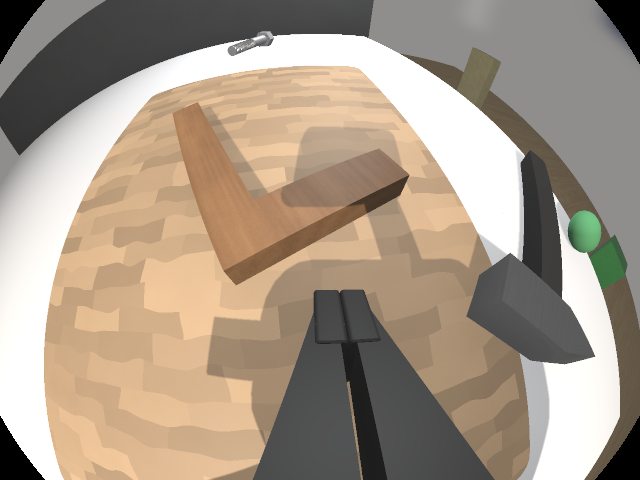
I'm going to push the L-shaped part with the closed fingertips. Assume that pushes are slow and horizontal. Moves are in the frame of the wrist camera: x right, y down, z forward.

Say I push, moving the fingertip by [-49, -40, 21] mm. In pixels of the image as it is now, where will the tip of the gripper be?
[229, 210]

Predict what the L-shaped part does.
It slides, and turns clockwise by about 10° (seen from above).

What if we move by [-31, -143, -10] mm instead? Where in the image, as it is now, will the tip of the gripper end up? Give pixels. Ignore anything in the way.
[271, 7]

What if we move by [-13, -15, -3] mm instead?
[300, 273]

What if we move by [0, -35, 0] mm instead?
[338, 215]

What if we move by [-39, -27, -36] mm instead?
[172, 236]
